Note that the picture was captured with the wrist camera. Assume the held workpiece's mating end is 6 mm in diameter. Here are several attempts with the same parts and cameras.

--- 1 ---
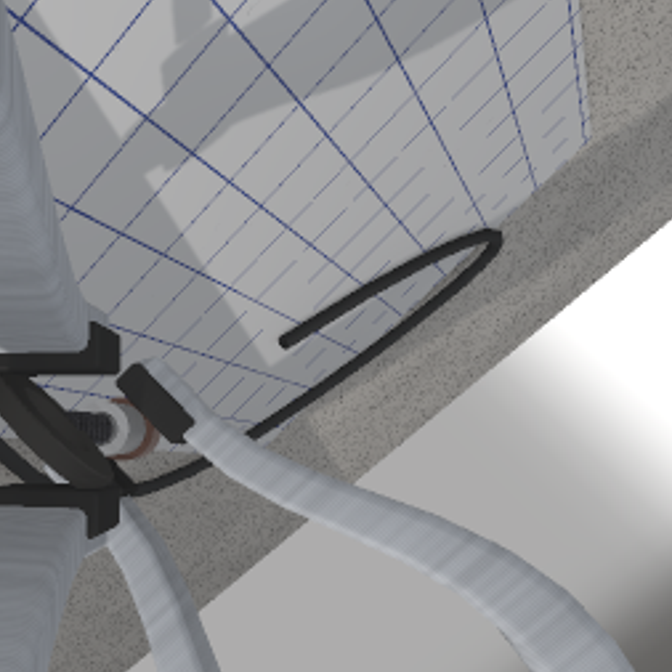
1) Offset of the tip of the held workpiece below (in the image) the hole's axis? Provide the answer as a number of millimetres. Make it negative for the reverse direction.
0
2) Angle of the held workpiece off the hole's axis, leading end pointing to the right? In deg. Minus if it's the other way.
0
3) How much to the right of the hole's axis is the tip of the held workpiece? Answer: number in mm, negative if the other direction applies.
0
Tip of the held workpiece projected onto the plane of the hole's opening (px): (101, 428)

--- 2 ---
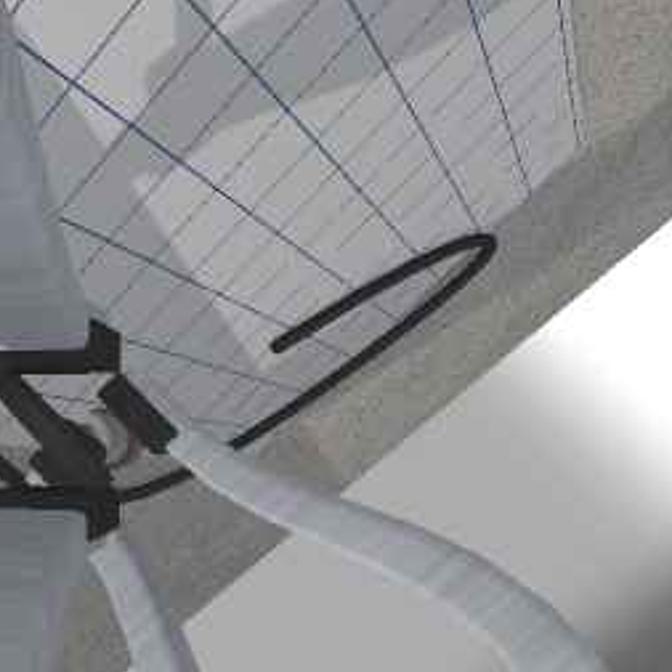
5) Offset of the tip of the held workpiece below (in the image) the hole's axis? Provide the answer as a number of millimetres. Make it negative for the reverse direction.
3
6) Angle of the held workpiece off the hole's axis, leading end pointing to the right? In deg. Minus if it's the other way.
-2
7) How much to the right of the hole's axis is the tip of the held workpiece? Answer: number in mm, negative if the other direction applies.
2
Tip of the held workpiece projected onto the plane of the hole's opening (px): (93, 454)

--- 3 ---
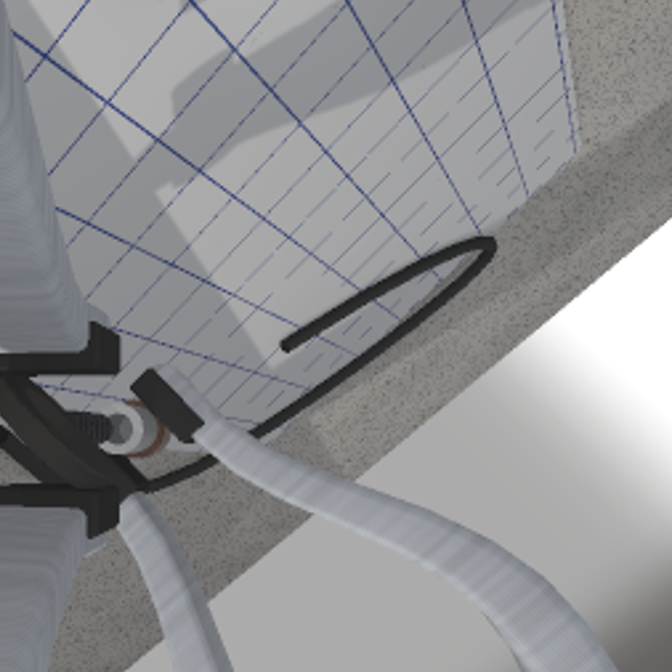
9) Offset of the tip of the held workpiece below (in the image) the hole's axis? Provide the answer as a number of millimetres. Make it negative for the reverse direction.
0
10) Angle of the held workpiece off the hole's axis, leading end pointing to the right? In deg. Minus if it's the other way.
0
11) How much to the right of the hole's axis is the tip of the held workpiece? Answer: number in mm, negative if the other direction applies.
0
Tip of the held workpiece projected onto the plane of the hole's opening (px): (117, 428)

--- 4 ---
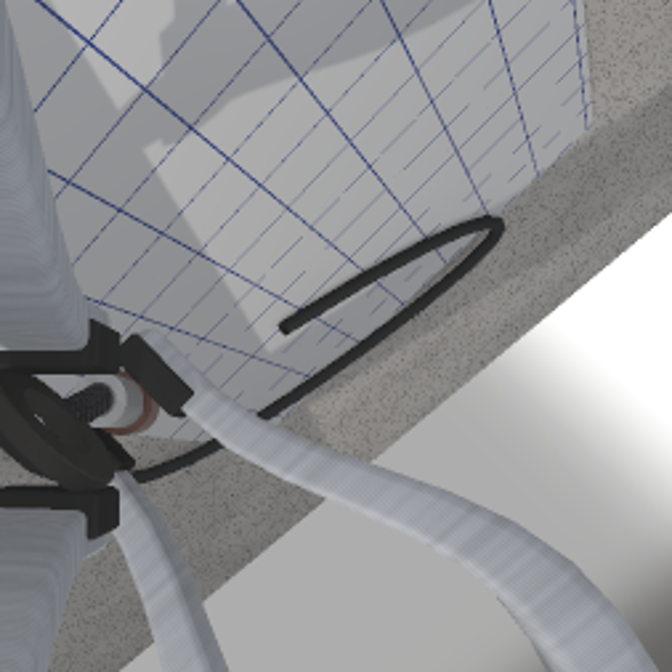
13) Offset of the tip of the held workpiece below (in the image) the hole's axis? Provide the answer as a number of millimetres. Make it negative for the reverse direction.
0
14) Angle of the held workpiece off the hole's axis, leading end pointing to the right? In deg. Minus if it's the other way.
0
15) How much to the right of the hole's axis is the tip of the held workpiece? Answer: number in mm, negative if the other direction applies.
0
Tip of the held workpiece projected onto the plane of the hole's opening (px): (98, 398)

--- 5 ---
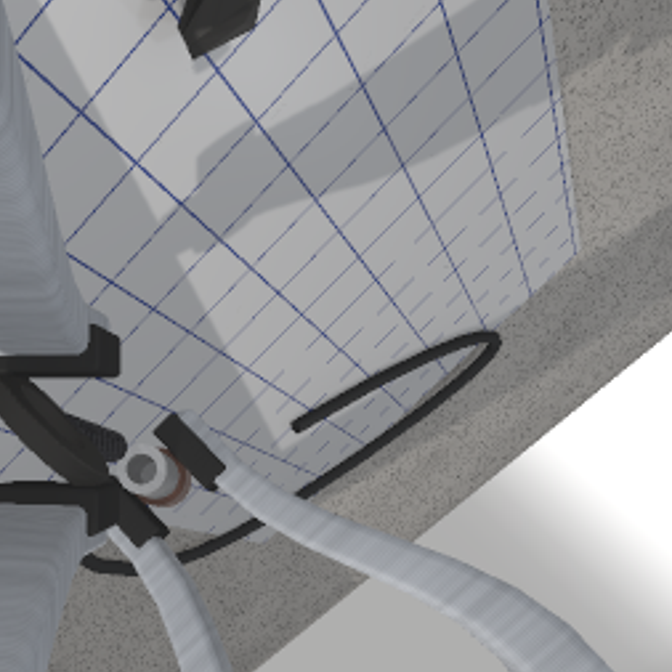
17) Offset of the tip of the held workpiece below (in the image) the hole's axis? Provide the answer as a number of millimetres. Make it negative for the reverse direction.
-2
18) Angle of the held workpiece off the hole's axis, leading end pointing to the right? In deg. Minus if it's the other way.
6
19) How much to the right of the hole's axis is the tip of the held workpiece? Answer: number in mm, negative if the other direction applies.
-1
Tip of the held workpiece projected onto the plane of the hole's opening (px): (134, 458)
